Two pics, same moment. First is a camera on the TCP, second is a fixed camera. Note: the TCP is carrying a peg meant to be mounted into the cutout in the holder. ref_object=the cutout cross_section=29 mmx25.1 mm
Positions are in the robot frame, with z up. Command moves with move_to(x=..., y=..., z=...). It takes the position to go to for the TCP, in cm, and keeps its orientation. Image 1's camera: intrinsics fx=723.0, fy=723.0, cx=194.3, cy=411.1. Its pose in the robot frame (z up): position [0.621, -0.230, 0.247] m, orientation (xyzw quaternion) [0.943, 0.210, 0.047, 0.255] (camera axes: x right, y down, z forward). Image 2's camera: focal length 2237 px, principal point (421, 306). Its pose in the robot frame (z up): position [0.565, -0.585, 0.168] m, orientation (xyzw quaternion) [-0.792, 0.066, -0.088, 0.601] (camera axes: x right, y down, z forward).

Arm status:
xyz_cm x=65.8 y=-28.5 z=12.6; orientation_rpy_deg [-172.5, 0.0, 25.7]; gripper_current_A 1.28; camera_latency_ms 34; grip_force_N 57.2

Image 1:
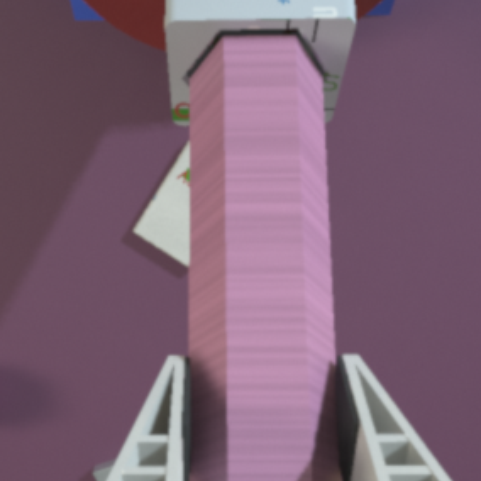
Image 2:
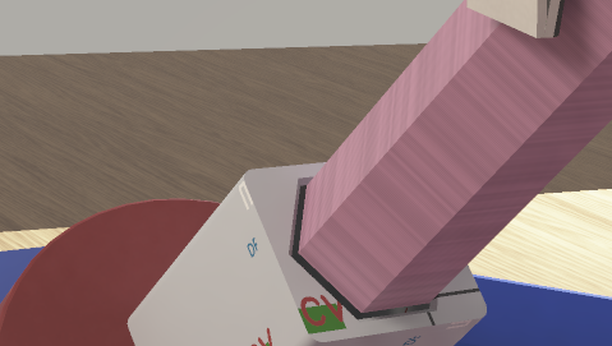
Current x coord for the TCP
65.8
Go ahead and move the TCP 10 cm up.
move_to(x=65.8, y=-28.5, z=22.6)
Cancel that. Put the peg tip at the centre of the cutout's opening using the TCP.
move_to(x=65.8, y=-28.5, z=12.6)
